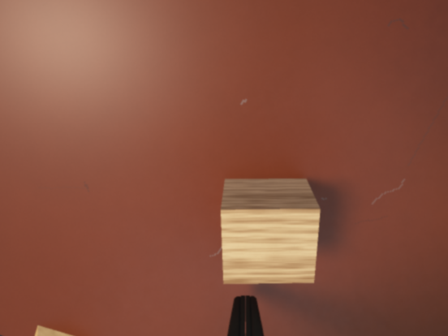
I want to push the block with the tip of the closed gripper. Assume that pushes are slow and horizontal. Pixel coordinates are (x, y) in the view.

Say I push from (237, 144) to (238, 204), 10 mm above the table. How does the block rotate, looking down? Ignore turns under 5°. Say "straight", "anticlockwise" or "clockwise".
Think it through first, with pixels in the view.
In the view, it goes mostly down.
The center of mass is at (267, 228). Projected to the push's height, it's at (266, 223).
The push's line passes left of the center of mass.
Pushing down, left of the center of mass, turns it counterclockwise.
Answer: anticlockwise
